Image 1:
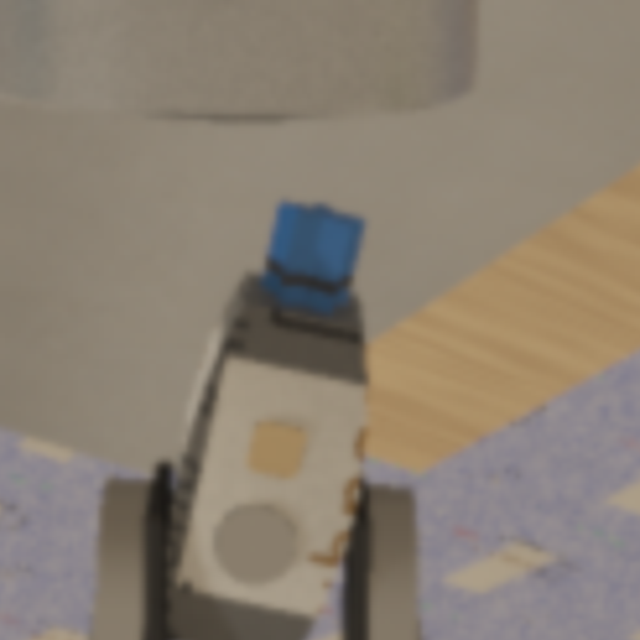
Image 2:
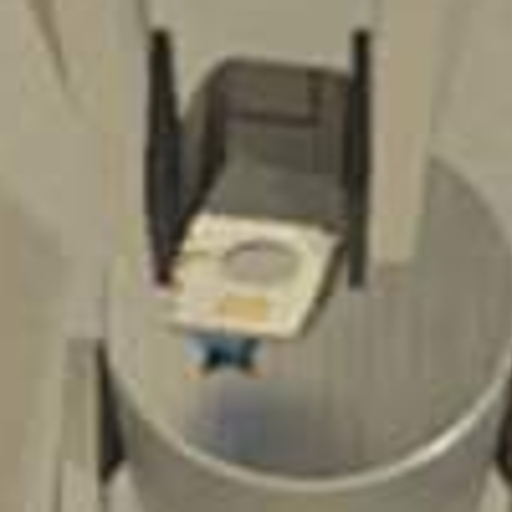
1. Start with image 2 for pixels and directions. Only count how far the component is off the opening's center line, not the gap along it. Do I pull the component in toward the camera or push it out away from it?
Push it out away from the camera, 2.5 mm.
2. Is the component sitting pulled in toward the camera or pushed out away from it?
Pulled in toward the camera, 2.5 mm.
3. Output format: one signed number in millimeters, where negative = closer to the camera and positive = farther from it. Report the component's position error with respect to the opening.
-2.5
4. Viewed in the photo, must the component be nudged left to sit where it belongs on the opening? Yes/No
No
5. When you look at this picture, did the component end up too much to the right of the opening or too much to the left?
left
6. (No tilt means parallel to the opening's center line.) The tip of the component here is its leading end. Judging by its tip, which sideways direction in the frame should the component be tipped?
Right
